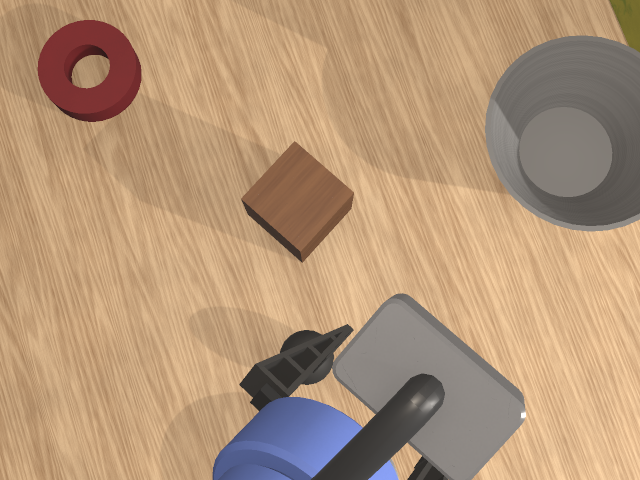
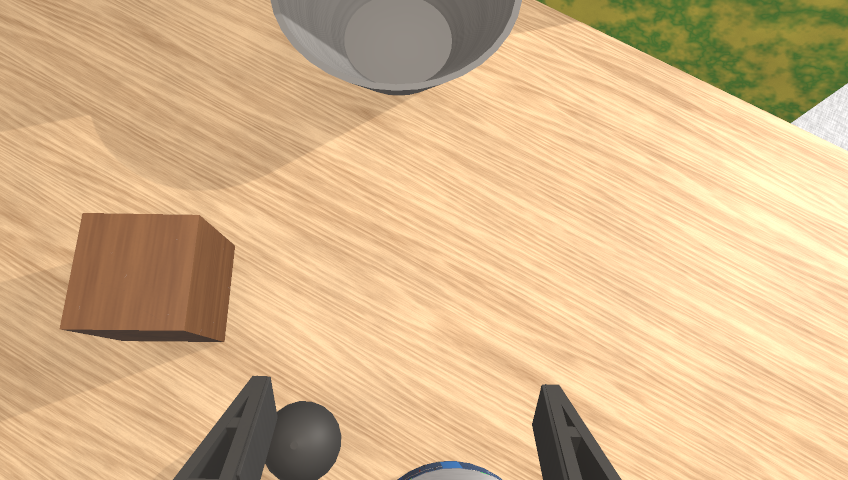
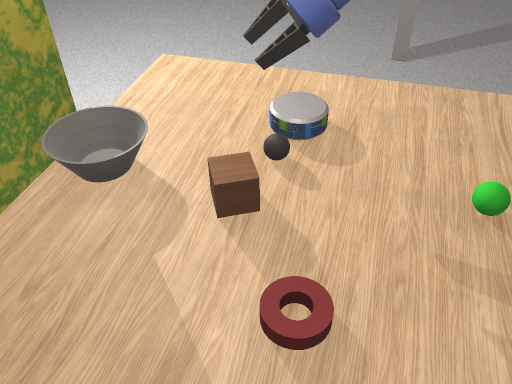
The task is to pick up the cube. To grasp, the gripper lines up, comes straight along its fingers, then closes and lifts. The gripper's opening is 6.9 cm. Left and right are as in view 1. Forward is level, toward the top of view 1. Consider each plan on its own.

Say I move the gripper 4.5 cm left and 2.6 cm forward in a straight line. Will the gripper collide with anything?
No

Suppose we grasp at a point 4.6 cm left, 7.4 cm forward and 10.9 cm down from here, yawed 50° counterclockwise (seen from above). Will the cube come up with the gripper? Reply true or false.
false

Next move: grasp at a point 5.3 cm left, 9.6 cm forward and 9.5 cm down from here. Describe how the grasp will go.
A finger hits the cube on the way in.

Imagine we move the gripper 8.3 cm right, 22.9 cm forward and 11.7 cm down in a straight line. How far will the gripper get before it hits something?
About 17.8 cm

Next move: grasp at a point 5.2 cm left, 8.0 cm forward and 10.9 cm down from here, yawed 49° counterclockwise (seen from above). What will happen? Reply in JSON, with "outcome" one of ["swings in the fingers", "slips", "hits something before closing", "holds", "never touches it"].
{"outcome": "slips"}

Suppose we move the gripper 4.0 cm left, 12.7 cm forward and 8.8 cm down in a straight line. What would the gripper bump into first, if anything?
The cube

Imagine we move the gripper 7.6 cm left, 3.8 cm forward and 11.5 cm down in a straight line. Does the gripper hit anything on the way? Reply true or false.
true

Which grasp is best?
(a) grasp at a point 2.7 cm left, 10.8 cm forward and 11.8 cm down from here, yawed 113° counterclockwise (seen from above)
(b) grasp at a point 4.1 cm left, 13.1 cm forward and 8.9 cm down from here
(b)

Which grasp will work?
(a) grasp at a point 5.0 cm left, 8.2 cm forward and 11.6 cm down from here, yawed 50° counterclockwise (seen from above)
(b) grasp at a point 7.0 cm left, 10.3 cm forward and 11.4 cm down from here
(b)
